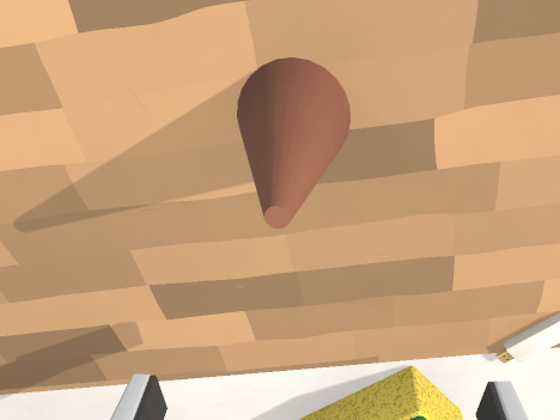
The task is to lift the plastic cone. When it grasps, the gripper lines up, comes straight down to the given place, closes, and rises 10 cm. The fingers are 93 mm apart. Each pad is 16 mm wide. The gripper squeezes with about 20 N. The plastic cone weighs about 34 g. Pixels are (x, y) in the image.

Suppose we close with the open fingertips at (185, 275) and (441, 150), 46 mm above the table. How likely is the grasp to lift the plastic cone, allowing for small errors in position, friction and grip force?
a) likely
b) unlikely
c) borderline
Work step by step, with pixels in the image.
Way in: clear.
The fingers overlap it by 8 mm from their tips.
They only catch its edge, so the first finger pushes it aside.
Answer: b
